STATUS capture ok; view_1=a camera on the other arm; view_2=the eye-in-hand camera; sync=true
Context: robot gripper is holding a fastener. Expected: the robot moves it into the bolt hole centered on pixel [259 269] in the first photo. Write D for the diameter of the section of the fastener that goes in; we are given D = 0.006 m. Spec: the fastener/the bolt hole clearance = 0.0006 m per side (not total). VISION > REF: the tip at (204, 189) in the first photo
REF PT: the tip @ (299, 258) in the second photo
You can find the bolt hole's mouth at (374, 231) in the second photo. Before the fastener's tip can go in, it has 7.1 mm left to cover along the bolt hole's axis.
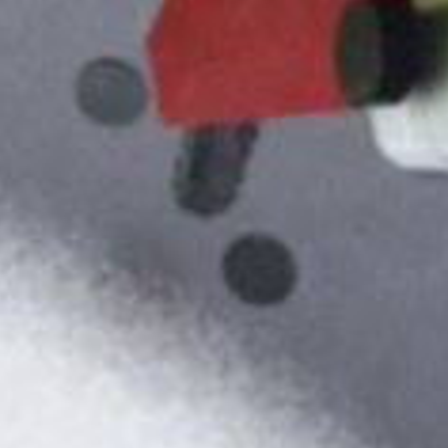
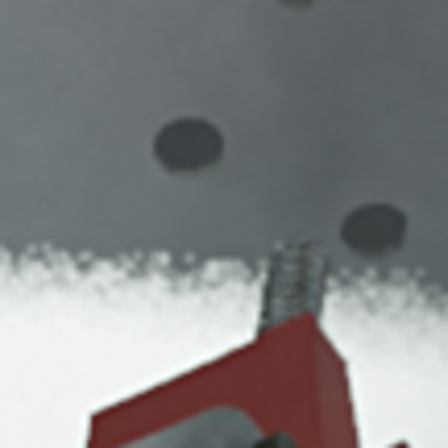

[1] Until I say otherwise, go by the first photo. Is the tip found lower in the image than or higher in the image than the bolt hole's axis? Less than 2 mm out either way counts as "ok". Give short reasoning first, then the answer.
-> Tip at (204, 189), bolt hole at (259, 269)
Gap along the axis ≈ 7.1 mm
Pushed straight in, it lands at (182, 220)
Its miss has a component of 47.0 px toward the top of the picture
Scale that way ≈ 10.22 px/mm
Offset = 47.0 / 10.22 = 4.6 mm
Answer: higher

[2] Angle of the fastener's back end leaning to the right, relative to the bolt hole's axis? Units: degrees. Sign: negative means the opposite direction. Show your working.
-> Tip at (204, 189)
10 mm back along its center line: (220, 133)
If it were straight, that would be at (238, 140)
The difference has a component of 16.9 px to the left
At about 12.01 px/mm, that's 16.9 / 12.01 = 1.4 mm
Its back end leans asin(1.4 / 10) = 8° that way, so its tip points to the right
Answer: -8

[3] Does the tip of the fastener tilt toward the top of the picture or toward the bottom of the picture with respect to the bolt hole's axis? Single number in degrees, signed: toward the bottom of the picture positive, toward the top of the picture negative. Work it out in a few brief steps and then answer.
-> Tip at (204, 189)
10 mm back along its center line: (220, 133)
If it were straight, that would be at (238, 140)
The difference has a component of 7.2 px toward the top of the picture
At about 11.34 px/mm, that's 7.2 / 11.34 = 0.6 mm
Its back end leans asin(0.6 / 10) = 3° that way, so its tip points toward the bottom of the picture
Answer: 3

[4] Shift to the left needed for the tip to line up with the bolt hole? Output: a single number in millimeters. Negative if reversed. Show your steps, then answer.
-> Tip at (204, 189), bolt hole at (259, 269)
Gap along the axis ≈ 7.1 mm
Pushed straight in, it lands at (182, 220)
Its miss has a component of 74.4 px to the left
Scale that way ≈ 10.63 px/mm
Offset = 74.4 / 10.63 = 7.0 mm
Answer: -7.0

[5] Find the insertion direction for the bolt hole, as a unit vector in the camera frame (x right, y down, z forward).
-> [-0.10, 0.25, 0.96]

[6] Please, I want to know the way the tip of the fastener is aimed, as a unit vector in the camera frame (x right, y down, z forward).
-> [0.04, 0.31, 0.95]

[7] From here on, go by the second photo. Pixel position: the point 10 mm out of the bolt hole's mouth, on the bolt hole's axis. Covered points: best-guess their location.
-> (386, 282)

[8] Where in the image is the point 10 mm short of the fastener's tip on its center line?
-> (290, 312)

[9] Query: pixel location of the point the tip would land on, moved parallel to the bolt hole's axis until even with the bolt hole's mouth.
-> (294, 222)
